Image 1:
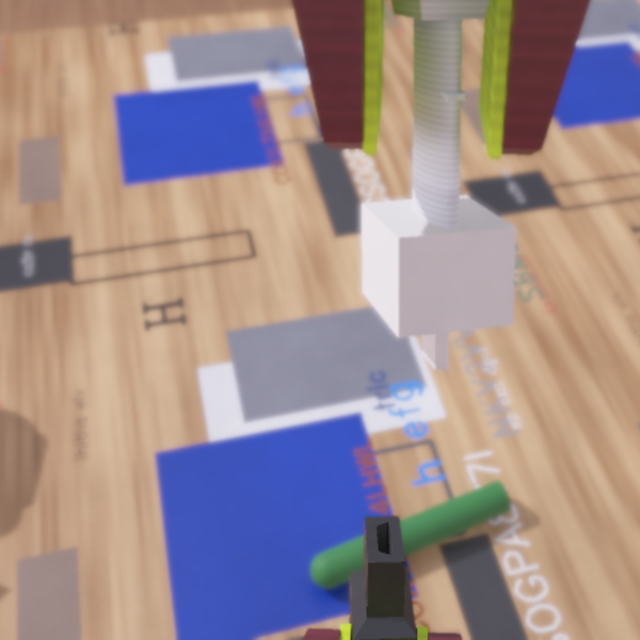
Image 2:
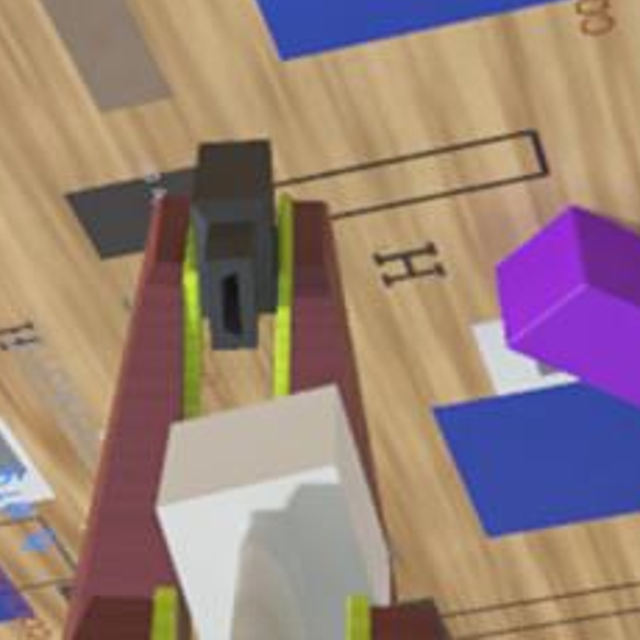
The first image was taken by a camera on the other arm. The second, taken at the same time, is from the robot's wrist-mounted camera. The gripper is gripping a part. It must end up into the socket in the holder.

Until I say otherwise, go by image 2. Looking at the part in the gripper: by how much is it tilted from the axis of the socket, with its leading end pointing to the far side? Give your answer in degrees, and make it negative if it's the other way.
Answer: 1
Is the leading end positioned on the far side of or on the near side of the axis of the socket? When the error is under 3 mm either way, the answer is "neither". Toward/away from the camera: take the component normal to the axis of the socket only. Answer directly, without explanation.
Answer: neither
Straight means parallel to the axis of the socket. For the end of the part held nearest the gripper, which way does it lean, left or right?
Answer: left
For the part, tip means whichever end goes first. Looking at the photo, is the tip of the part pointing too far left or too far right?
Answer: It's pointing too far right.
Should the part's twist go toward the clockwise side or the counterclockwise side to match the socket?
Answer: clockwise
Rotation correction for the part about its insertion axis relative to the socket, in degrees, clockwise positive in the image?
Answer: +12
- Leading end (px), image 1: [433, 361]
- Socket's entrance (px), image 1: [384, 538]
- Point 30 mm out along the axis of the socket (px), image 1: [391, 293]
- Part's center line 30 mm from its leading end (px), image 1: [436, 87]
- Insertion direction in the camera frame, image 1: [-0.03, 0.96, 0.27]
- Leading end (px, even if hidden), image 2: [283, 444]
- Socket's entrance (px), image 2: [231, 304]
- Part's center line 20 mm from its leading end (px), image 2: [272, 610]
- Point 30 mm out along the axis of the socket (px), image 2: [215, 508]
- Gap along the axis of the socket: 22.2 mm
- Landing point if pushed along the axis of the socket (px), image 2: [286, 301]
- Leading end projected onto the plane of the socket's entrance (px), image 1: [426, 537]
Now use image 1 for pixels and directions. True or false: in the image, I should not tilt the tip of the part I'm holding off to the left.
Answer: False
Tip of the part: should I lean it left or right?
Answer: Left.
